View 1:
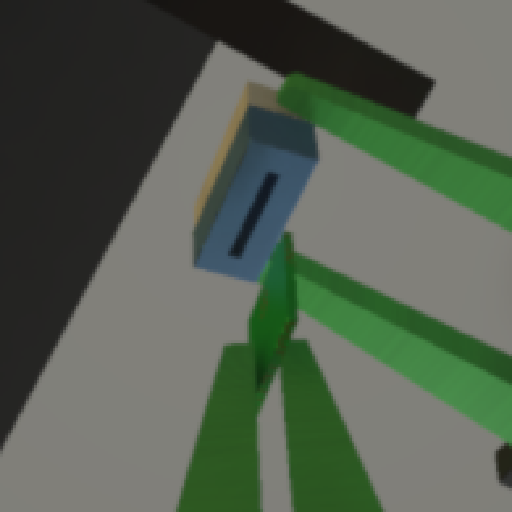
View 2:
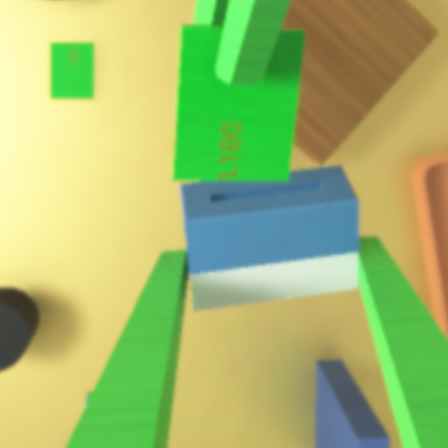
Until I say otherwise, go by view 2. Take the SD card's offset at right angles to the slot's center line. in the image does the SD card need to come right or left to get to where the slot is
right

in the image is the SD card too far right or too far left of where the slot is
too far left

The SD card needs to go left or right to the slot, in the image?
Right

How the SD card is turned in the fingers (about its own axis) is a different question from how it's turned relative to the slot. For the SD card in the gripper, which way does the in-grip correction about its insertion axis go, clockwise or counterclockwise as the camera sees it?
counterclockwise

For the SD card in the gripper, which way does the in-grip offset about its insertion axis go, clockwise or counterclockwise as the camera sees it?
clockwise

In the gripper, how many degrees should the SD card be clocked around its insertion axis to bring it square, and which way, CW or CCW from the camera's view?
22° CCW

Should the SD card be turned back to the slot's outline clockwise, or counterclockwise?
clockwise

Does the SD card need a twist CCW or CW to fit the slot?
It needs a 2° twist CW.

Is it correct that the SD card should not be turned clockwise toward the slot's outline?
No

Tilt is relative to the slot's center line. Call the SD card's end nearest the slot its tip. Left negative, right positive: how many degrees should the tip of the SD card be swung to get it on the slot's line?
8°

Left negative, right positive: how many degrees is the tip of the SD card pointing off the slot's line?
-8°

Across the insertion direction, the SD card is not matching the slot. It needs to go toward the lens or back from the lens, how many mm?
Back from the lens, 7.7 mm.

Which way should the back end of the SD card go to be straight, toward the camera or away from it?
Toward the camera, by 6°.
